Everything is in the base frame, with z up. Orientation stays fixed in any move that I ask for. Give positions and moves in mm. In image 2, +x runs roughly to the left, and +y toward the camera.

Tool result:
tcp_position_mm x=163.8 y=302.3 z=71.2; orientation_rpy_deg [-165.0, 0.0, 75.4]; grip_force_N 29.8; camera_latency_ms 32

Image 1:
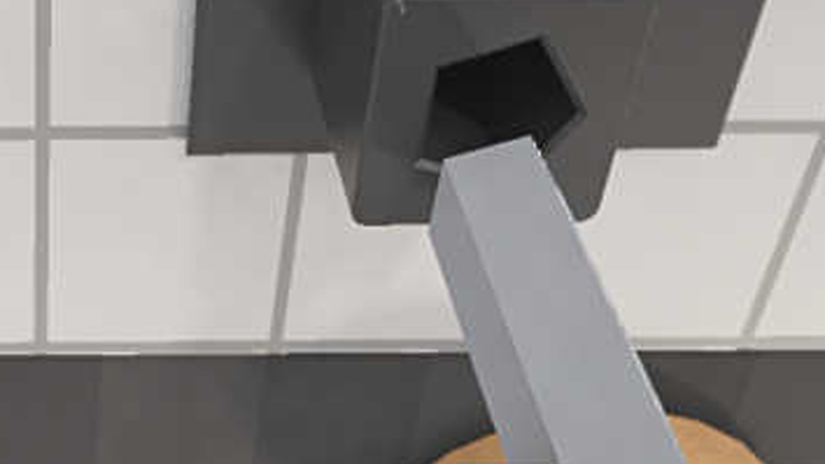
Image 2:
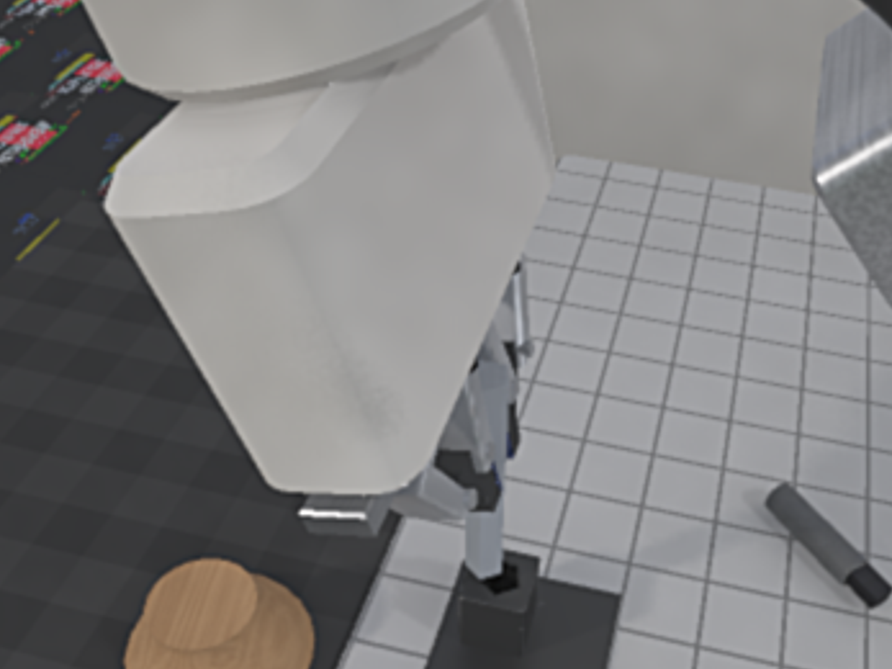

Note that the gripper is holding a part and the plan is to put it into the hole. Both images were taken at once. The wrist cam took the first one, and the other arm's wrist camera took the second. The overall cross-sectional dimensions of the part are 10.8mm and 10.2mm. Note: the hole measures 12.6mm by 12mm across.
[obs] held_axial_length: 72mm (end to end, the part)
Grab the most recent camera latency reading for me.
32 ms

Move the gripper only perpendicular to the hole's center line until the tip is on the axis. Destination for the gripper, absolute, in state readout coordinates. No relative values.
x=159.2 y=303.7 z=71.2

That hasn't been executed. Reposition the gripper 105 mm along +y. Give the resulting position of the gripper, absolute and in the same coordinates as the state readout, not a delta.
x=163.8 y=407.3 z=71.2
